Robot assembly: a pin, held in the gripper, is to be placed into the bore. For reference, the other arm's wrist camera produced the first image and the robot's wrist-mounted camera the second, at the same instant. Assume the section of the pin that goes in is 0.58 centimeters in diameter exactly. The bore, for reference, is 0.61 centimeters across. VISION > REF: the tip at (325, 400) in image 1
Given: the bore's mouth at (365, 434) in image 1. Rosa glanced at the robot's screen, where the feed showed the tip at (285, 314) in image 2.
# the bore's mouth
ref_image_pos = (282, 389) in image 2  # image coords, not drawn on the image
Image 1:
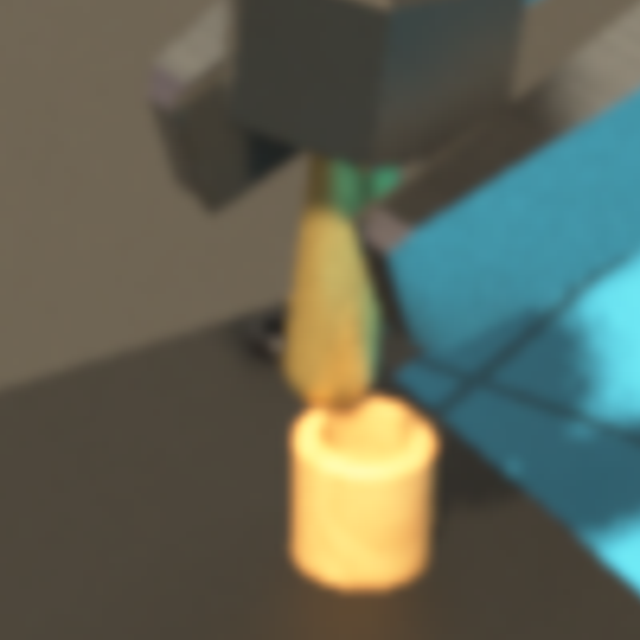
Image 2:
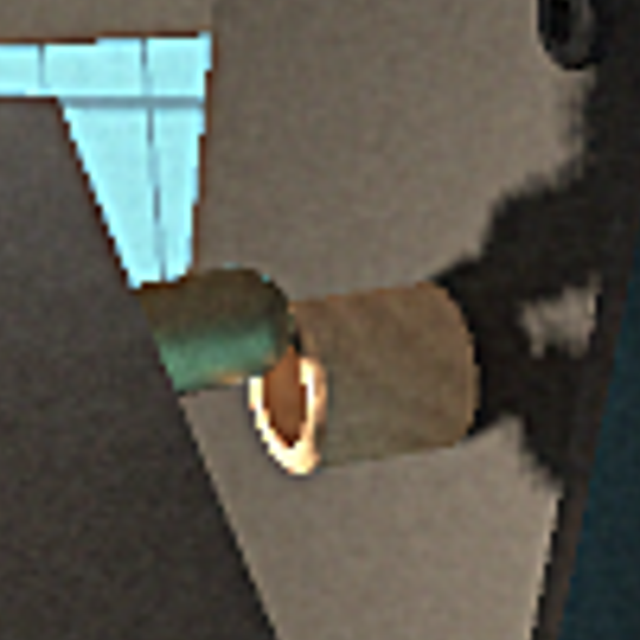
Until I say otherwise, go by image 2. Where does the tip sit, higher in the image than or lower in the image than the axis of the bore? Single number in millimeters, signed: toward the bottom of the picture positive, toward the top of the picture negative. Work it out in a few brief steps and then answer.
Tip at (285, 314), bore at (282, 389)
Gap along the axis ≈ 0.2 mm
Pushed straight in, it lands at (289, 313)
Its miss has a component of 73.9 px toward the top of the picture
Scale that way ≈ 19.63 px/mm
Offset = 73.9 / 19.63 = 3.8 mm
=> -3.8
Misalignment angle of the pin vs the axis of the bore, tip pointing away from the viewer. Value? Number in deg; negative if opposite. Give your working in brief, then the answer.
If it were straight, the pin would be seen about 67° from end-on
It's seen about 64° from end-on
Its tail end leans 67 - 64 = 3° toward the viewer, so its tip points away from the viewer
=> 3
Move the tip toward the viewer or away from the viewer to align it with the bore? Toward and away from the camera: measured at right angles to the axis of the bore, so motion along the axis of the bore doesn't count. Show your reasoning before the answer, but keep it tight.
Image 2: tip at (285, 314), bore at (282, 389)
Image 1: tip at (325, 400), bore at (365, 434)
Let g be the gap along the axis, d the offset away from image 2's camera, and s the offset downward in image 2
s ≈ -3.8 mm
In image 2 it looks -0.7 mm out along the axis: 0.92 g + 0.39 d + 0.01 s = -0.7
In image 1 it looks 2.1 mm out along the axis: 0.84 g - 0.51 d - 0.2 s = 2.1
Solving: g = 0.2 mm, d = -2.2 mm
=> Away
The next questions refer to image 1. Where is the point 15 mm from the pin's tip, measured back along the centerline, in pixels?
(350, 199)
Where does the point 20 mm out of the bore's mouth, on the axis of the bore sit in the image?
(375, 164)
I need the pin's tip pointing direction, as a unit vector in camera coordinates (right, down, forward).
[-0.09, 0.87, 0.49]
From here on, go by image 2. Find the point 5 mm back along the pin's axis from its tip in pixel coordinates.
(195, 332)
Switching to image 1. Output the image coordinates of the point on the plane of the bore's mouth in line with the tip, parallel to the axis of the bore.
(325, 402)
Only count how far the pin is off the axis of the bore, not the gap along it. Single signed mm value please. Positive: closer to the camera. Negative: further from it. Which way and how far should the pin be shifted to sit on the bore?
3.5
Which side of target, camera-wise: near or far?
Far.
